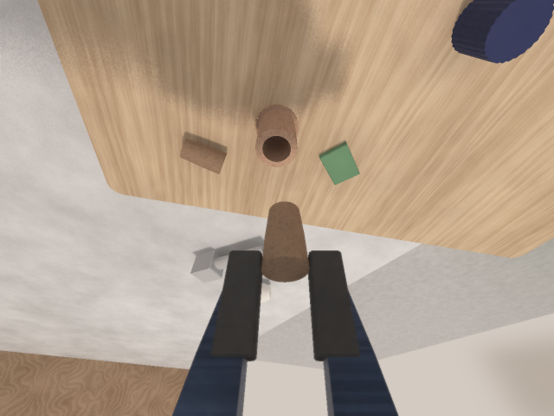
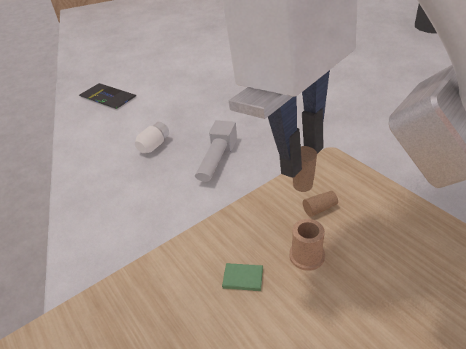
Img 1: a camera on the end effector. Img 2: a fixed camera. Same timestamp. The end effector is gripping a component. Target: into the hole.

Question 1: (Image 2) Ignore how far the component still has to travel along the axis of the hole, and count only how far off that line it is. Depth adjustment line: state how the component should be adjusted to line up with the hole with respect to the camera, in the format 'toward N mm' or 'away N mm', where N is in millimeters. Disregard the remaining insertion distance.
away 1.1 mm
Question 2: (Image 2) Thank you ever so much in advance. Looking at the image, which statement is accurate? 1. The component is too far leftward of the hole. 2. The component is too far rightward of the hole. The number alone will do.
1
